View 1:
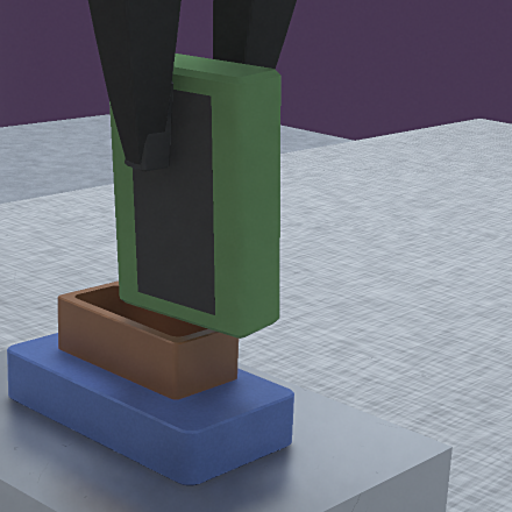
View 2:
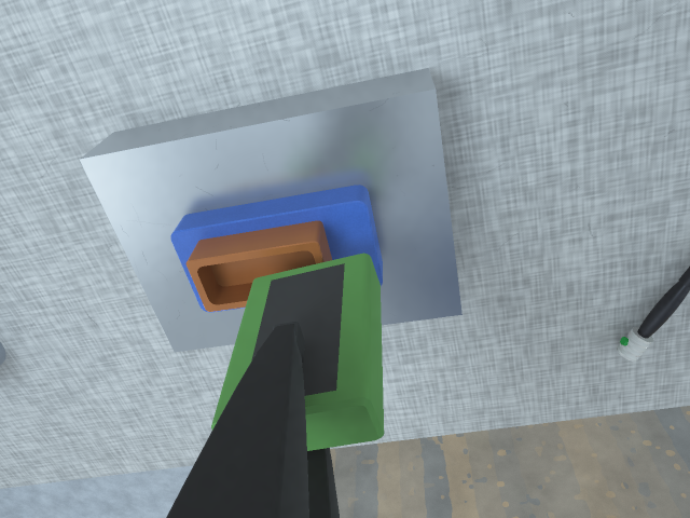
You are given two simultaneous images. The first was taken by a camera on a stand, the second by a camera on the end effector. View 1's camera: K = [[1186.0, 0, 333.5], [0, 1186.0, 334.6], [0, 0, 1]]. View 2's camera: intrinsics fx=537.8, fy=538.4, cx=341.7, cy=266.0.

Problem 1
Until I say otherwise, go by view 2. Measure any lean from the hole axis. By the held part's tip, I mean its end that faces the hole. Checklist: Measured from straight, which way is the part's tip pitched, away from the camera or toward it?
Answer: The tip is pitched 3° toward the camera.
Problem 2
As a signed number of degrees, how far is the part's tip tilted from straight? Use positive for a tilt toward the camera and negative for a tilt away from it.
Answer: +3°
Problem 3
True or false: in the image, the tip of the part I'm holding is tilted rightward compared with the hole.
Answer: False
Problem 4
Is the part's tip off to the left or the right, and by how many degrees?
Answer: The left, 2°
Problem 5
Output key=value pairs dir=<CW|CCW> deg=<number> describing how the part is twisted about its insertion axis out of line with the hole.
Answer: dir=CCW deg=5
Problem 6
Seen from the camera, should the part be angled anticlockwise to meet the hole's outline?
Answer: No
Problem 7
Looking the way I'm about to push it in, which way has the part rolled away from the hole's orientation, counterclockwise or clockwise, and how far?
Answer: Counterclockwise, 5°.
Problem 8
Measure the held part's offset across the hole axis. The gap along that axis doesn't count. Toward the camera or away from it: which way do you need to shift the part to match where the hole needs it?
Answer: Away
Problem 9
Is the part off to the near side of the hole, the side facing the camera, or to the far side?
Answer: near
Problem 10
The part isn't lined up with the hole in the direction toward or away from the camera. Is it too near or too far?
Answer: Too near
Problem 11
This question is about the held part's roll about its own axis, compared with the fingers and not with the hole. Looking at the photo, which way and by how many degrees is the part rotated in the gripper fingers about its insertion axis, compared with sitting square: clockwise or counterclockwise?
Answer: counterclockwise, 5°
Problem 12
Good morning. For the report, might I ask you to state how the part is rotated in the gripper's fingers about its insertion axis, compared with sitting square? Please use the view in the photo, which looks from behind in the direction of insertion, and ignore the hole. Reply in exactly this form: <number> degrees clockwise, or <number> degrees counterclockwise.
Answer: 5 degrees counterclockwise
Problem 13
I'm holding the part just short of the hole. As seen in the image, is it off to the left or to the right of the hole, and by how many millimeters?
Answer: To the right, 20.5 mm
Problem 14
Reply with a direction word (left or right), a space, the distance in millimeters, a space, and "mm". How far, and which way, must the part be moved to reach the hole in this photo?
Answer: left 20.5 mm
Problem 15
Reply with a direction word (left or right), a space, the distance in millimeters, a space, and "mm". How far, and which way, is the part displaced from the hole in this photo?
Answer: right 20.5 mm
